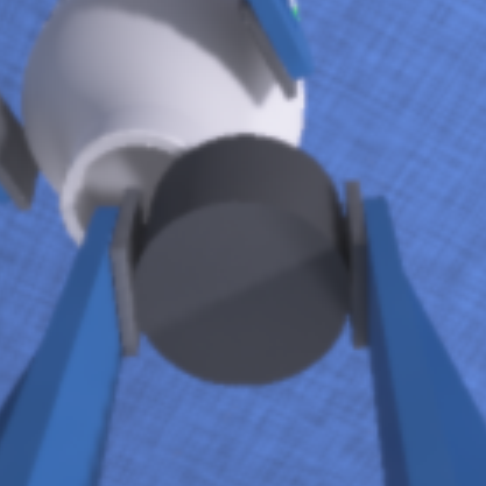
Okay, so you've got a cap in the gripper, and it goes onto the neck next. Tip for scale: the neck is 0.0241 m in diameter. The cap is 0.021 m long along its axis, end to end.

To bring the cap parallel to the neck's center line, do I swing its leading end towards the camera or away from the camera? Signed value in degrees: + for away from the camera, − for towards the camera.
0
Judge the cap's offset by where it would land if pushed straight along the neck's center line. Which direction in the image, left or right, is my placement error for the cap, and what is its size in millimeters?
Right, 16 mm
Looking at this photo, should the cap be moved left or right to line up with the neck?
It should be moved left.
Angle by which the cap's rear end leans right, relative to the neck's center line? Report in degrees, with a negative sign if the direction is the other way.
0
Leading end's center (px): (246, 221)
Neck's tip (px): (140, 205)
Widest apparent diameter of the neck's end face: 157 px
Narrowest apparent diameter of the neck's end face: 136 px
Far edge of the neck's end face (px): (132, 271)
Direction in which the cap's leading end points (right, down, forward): [-0.03, -0.45, 0.89]
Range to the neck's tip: 16.8 cm
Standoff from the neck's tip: 2 mm
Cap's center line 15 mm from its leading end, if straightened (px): (244, 273)
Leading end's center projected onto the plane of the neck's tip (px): (247, 214)
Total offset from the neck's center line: 16 mm
